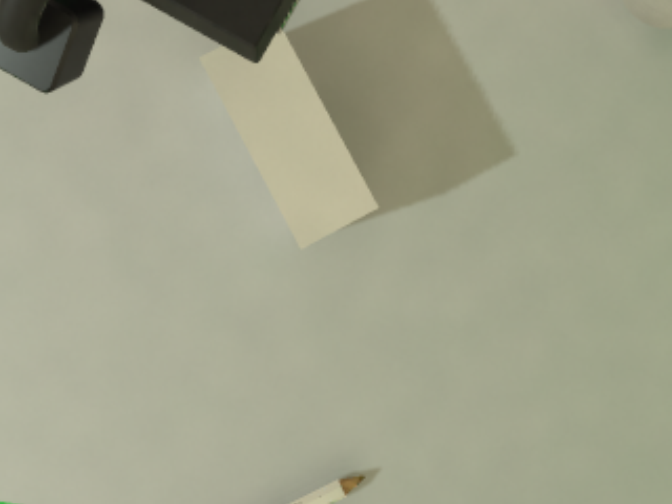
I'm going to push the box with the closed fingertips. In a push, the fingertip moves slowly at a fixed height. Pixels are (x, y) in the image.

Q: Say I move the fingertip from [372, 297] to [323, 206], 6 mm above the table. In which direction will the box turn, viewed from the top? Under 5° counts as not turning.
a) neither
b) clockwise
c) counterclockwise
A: a
